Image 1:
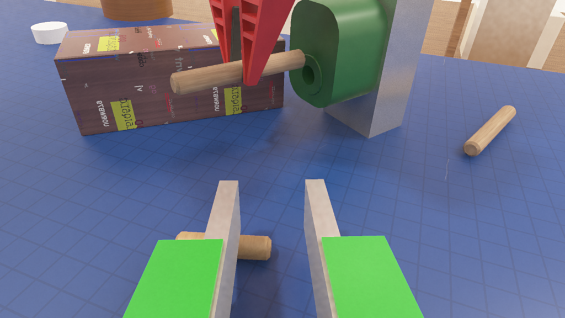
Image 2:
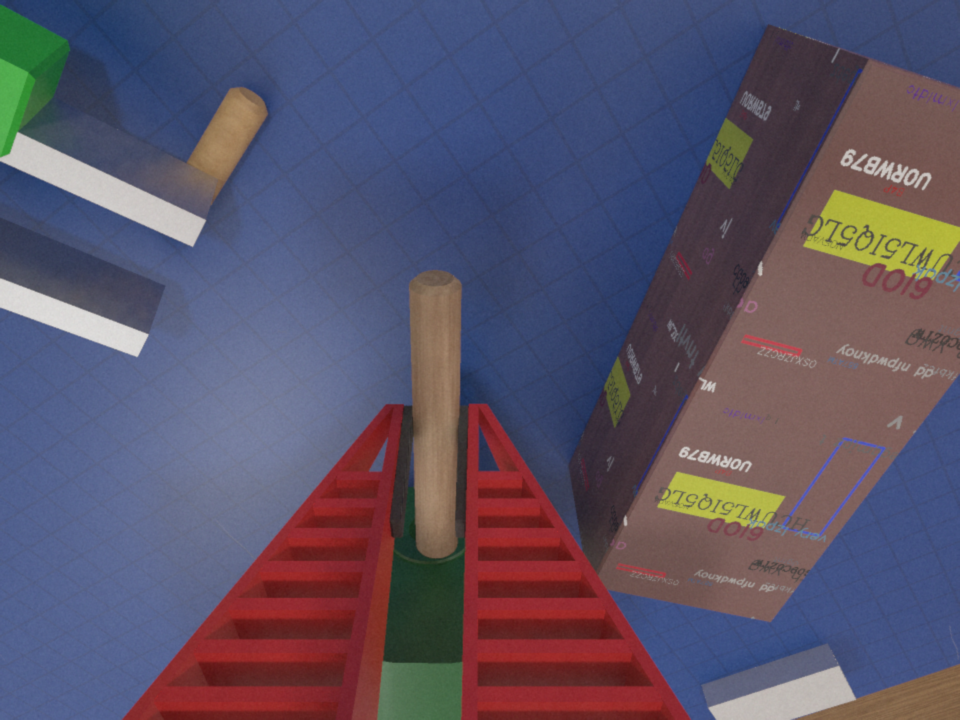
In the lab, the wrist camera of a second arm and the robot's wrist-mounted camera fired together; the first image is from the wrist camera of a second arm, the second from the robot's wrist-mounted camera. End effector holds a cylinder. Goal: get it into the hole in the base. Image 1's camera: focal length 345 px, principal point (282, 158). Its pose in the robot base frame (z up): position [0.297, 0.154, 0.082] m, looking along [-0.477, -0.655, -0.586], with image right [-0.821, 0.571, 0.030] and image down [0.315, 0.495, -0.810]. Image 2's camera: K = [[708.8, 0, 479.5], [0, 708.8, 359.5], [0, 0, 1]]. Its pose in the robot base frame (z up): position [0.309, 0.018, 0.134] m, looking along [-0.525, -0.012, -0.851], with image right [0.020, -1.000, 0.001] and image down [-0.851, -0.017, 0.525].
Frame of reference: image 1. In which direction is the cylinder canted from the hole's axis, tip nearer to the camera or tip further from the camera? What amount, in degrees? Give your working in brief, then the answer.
If it were straight, the cylinder would be seen about 54° from end-on
It's seen about 54° from end-on
Its rear end leans 54 - 54 = 0°
Answer: 0°
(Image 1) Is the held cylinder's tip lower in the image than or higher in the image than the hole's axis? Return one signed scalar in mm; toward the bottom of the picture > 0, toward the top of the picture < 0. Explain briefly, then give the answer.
Tip at (301, 58), hole at (308, 75)
Gap along the axis ≈ 3.4 mm
Pushed straight in, it lands at (306, 57)
Its miss has a component of 18.1 px toward the top of the picture
Scale that way ≈ 2.07 px/mm
Offset = 18.1 / 2.07 = 8.7 mm
Answer: -8.7
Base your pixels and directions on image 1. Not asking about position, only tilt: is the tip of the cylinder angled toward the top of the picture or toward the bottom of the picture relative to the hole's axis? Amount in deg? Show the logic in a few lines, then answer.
Tip at (301, 58)
50 mm back along its center line: (206, 78)
If it were straight, that would be at (206, 79)
The difference has a component of 1.1 px toward the top of the picture
At about 2.48 px/mm, that's 1.1 / 2.48 = 0.4 mm
Its rear end leans asin(0.4 / 50) = 0° that way
Answer: 0°
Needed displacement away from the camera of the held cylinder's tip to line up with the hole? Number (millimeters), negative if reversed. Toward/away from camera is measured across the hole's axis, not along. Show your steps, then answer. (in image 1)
Image 1: tip at (301, 58), hole at (308, 75)
Image 2: tip at (436, 546), hole at (430, 528)
Let g be the gap along the axis, d the offset away from image 1's camera, and s the offset downward in image 1
s ≈ -8.7 mm
In image 1 it looks 1.3 mm out along the axis: 0.8 g + 0.6 d + 0.02 s = 1.3
In image 2 it looks 1.3 mm across the axis (right is positive): 0.93 d - 0.37 s = 1.3
Solving: g = 3.4 mm, d = -2.1 mm
Answer: 2.1
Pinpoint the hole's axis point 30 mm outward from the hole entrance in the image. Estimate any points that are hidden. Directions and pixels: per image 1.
(257, 88)
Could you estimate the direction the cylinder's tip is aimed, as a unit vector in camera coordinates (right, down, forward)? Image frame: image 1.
[0.82, -0.31, 0.48]
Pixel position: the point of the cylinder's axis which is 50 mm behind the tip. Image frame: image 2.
(435, 350)
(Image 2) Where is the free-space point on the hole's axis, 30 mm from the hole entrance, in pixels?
(428, 423)
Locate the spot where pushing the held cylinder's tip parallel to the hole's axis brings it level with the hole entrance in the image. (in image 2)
(437, 557)
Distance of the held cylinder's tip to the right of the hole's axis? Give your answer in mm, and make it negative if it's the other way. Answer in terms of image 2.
1.4
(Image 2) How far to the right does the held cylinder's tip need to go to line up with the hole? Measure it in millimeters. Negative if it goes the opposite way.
-1.4
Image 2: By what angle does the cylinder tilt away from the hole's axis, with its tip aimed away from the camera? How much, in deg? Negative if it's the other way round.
0
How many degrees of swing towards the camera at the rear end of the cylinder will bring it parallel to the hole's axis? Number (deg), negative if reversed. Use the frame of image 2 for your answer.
0
